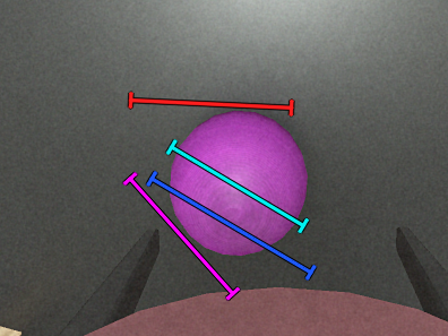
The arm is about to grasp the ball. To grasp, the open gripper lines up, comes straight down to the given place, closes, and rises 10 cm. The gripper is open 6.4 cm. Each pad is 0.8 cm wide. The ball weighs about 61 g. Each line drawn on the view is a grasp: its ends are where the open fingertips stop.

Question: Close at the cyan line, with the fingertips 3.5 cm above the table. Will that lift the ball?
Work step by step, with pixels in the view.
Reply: Open fingertips: [171, 147] and [303, 225]
Way in: clear.
The fingers overlap it by 2.3 cm from their tips.
Width at the pads: 5.6 cm
Once gripped, the pads press on it about 10° from head-on.
Weight: about 61 g
Center of mass: [239, 179], 0.1 cm horizontally from the middle of where it's gripped
The pads can hold that.
Answer: Yes
